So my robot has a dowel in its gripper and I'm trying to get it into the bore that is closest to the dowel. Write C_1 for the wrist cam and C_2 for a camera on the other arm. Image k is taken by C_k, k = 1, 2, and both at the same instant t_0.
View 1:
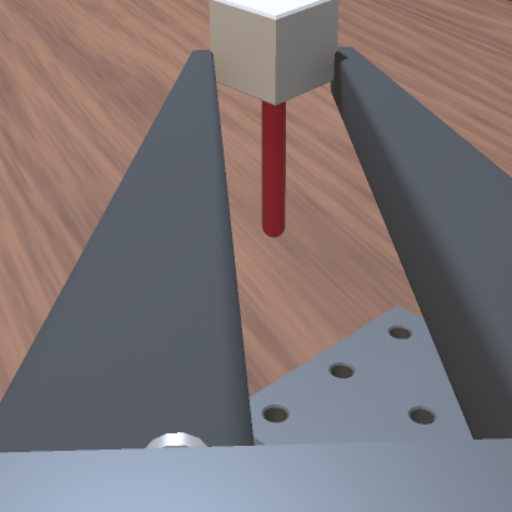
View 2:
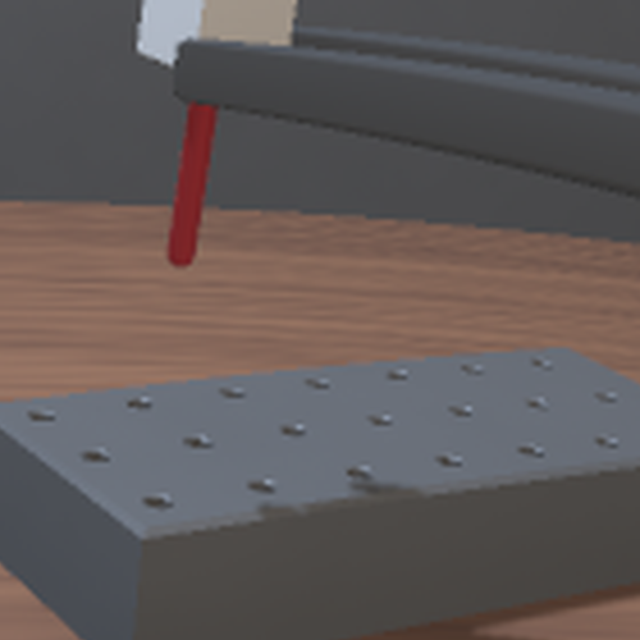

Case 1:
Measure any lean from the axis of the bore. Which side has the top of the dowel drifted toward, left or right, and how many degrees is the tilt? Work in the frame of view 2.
Right, 4°
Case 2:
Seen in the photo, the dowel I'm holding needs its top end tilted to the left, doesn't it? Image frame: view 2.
Yes
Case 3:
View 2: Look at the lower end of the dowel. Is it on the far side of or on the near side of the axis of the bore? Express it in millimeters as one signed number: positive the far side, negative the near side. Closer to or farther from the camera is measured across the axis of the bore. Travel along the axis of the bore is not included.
-1
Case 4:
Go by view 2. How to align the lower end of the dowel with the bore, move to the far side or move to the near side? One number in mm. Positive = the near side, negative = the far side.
-1
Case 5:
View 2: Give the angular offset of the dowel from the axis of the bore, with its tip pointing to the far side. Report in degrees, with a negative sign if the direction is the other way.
1
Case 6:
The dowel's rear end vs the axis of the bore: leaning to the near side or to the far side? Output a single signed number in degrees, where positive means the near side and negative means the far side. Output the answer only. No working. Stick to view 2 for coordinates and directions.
1
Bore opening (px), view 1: (275, 413)
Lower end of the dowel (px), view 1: (273, 235)
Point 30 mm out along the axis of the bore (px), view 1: (276, 288)
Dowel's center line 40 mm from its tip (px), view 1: (273, 47)
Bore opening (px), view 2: (158, 501)
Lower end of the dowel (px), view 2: (178, 267)
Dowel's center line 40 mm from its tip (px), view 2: (215, 26)
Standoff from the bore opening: 42 mm
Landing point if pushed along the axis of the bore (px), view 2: (158, 503)
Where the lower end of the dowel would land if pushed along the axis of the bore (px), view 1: (272, 413)
